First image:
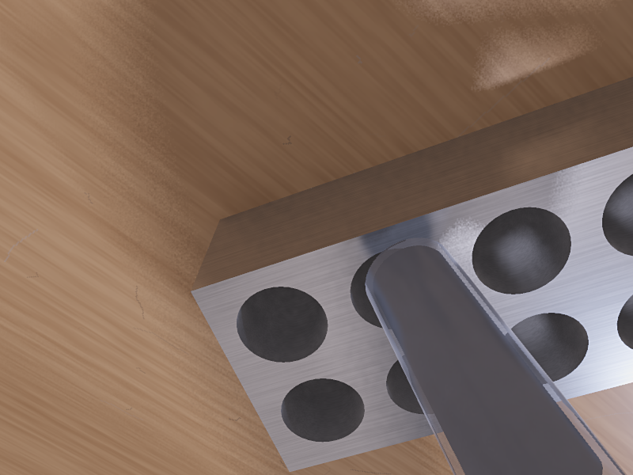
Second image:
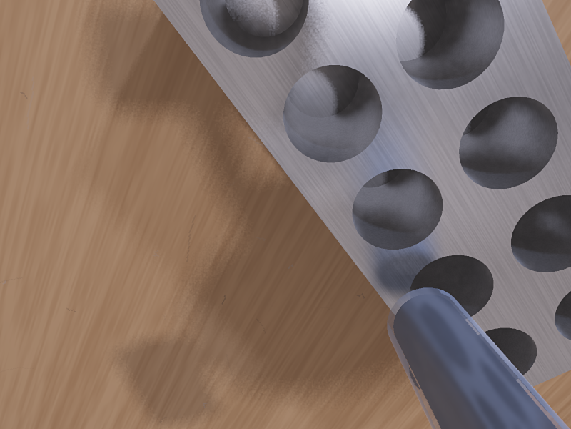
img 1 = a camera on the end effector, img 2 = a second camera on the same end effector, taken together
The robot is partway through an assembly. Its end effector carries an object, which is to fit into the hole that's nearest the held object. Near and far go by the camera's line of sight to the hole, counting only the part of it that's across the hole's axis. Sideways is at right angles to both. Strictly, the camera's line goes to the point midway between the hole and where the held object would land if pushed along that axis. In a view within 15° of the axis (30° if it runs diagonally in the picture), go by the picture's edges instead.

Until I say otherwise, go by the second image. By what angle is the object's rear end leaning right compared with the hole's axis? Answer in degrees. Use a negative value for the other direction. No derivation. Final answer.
+7

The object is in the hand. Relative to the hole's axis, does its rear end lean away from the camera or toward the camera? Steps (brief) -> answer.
Leading end at (424,321)
30 mm back along its center line: (459,376)
If it were straight, that would be at (453,396)
The difference has a component of 15.4 px toward the camera
At about 2.82 px/mm, that's 15.4 / 2.82 = 5.5 mm
Its rear end leans asin(5.5 / 30) = 11° that way, so its leading end points away from the camera
So: Toward

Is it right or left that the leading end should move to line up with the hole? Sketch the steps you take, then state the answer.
Leading end at (424,321), hole at (451,290)
Gap along the axis ≈ 12.6 mm
Pushed straight in, it lands at (414,297)
Its miss has a component of 36.5 px left
Scale that way ≈ 3.01 px/mm
Offset = 36.5 / 3.01 = 12.1 mm
So: Right
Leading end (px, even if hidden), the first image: (408,275)
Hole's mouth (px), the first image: (397,290)
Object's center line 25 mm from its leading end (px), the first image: (447,338)
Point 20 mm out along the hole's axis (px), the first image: (408,330)
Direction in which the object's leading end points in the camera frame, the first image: [-0.20, -0.49, 0.85]
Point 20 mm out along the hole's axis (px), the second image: (471,329)
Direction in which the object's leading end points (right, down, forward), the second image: [-0.02, -0.23, 0.97]
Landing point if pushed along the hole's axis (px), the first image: (401,253)

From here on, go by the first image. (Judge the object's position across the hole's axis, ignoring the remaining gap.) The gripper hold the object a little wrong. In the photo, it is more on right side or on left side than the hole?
Right side

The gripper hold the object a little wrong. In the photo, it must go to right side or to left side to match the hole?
Left side

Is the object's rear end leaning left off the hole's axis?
No

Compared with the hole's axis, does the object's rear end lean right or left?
Right

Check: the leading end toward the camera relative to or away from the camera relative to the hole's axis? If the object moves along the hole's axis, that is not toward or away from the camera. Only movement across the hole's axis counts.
Toward

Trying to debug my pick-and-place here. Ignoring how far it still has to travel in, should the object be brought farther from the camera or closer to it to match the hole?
Farther
